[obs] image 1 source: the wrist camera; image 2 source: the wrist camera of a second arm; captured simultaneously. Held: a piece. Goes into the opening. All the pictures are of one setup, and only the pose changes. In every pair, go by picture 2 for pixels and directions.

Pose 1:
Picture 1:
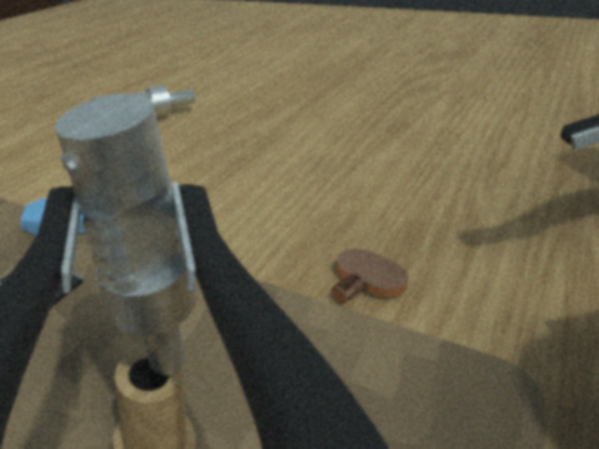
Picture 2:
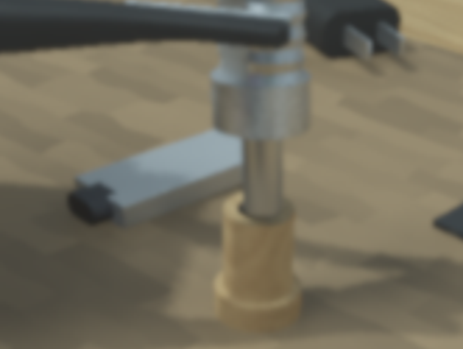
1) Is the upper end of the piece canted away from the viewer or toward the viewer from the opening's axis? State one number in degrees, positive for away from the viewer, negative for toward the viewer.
8

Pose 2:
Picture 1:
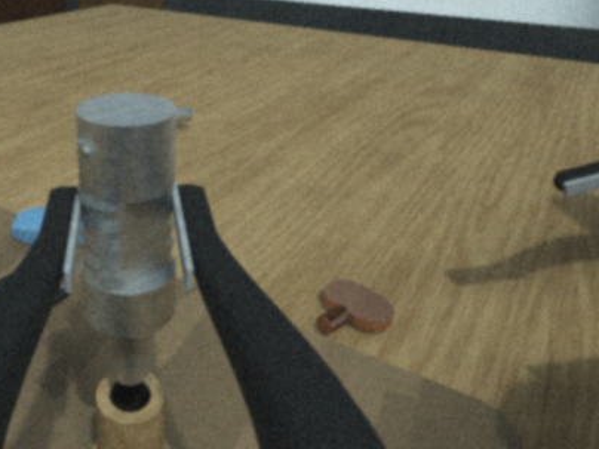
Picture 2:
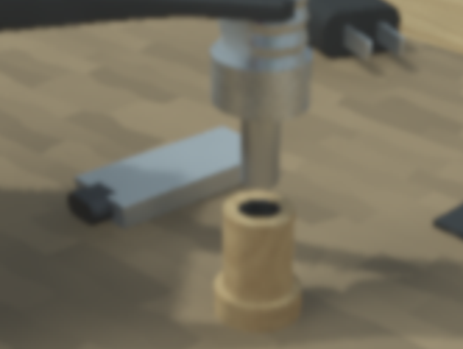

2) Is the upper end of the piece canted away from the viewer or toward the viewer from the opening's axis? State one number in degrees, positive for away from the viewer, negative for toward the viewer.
0

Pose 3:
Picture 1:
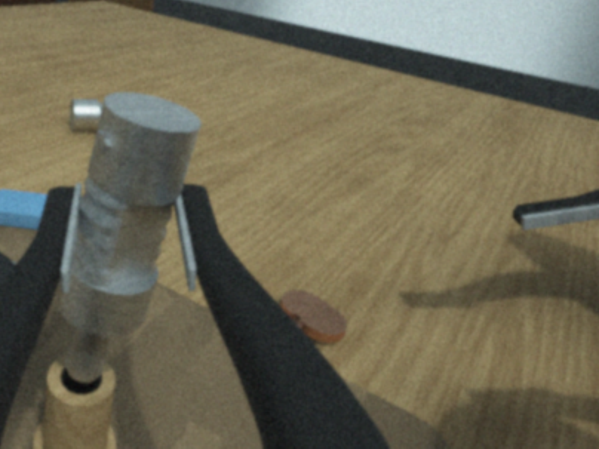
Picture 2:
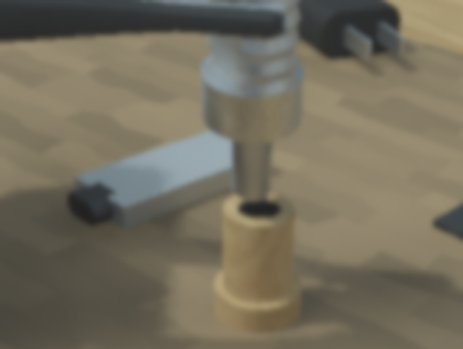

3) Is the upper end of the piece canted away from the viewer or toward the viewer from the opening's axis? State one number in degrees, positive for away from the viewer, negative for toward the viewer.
-7

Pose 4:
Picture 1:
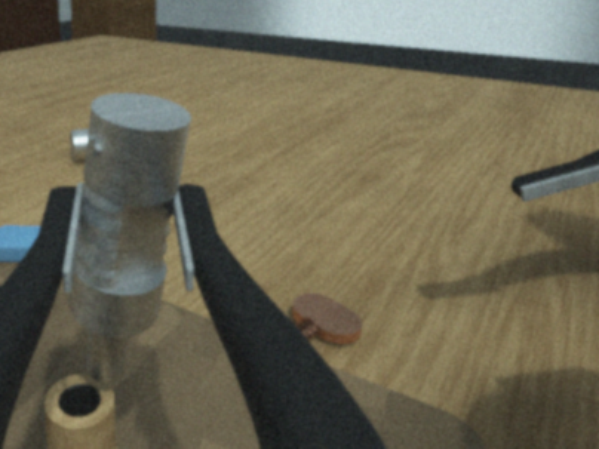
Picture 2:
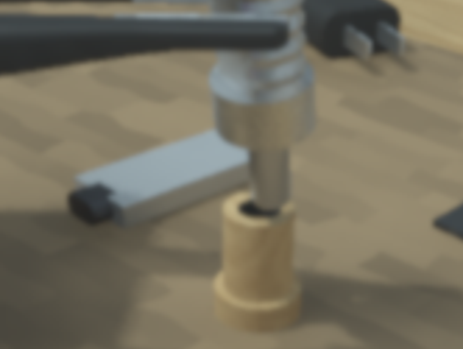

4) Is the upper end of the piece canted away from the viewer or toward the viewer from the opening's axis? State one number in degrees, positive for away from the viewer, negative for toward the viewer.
-8

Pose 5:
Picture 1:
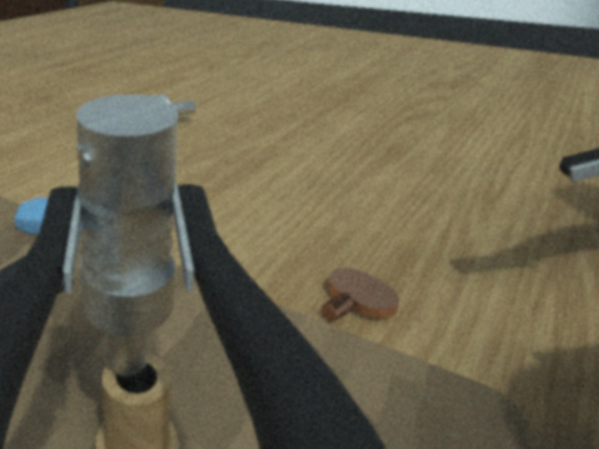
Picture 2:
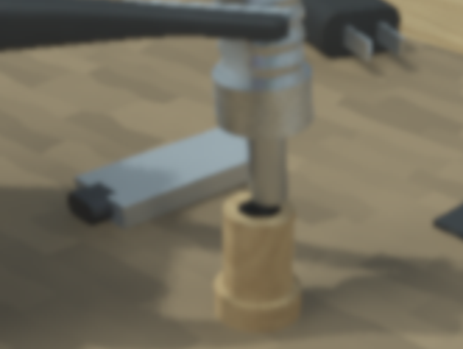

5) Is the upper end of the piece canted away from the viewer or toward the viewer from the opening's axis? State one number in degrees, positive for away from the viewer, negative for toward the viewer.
0
